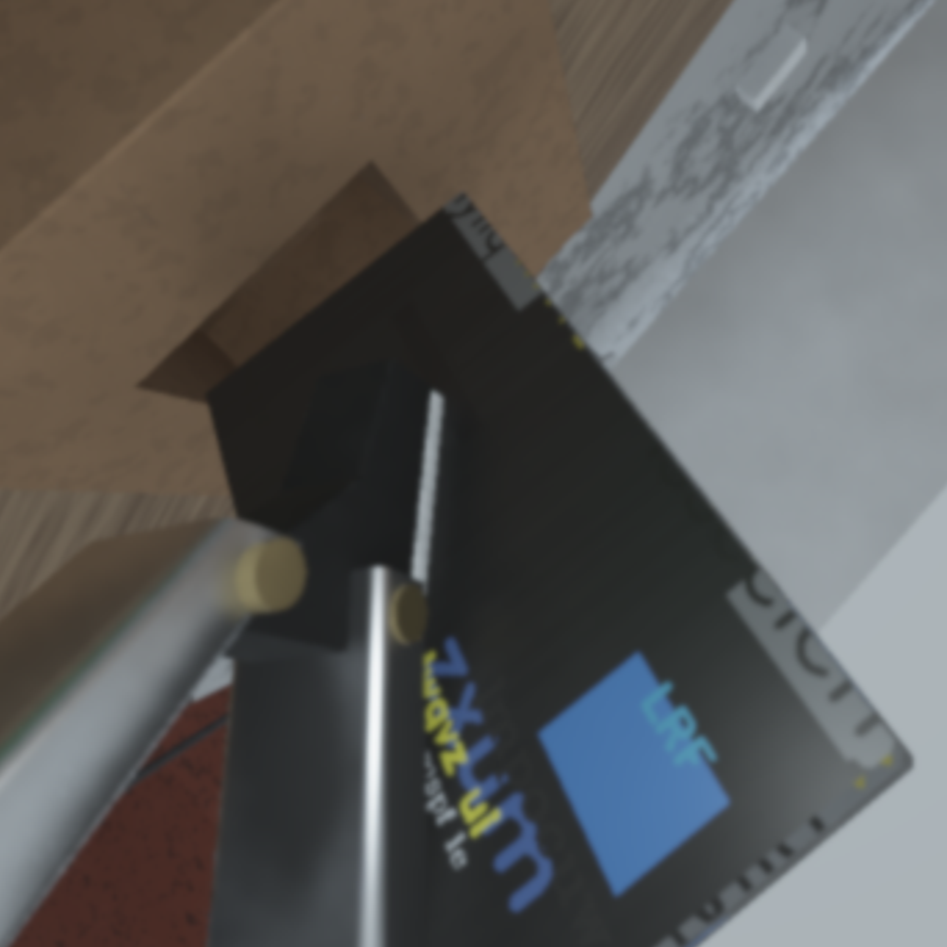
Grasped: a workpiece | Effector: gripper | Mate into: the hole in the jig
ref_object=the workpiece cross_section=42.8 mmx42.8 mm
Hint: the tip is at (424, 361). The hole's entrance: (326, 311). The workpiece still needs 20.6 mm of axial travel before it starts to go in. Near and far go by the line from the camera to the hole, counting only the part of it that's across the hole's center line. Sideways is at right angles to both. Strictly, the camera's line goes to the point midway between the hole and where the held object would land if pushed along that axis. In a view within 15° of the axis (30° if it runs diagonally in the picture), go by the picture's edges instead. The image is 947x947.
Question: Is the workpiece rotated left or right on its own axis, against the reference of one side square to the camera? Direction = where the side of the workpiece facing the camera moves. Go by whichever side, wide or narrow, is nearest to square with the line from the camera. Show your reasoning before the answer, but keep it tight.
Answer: Across its tip, its midline runs from (319, 444) to (528, 278)
Square to the camera, that would run from (298, 427) to (539, 299)
So it's rolled about 15° left
Answer: Left
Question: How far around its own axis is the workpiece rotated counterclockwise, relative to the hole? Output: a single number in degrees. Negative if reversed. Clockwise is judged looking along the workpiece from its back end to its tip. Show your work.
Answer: Across its tip, its midline runs from (319, 444) to (528, 278)
Matched to the hole, that would run from (315, 442) to (530, 281)
So it's rolled about 2° counterclockwise
Answer: 2
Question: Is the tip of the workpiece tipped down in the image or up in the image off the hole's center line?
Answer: Up
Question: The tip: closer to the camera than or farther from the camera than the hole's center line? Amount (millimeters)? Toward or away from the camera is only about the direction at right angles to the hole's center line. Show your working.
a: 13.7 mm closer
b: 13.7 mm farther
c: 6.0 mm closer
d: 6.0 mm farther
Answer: Tip at (424, 361), hole at (326, 311)
Gap along the axis ≈ 20.6 mm
Pushed straight in, it lands at (337, 277)
Its miss has a component of 18.4 px closer to the camera
Scale that way ≈ 3.07 px/mm
Offset = 18.4 / 3.07 = 6.0 mm
Answer: c
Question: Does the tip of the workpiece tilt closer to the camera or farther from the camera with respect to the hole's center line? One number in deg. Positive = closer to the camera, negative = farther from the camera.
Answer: -23
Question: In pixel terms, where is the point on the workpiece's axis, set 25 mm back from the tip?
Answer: (490, 480)
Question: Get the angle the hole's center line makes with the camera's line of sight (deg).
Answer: 62
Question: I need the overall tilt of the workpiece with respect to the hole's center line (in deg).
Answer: 27
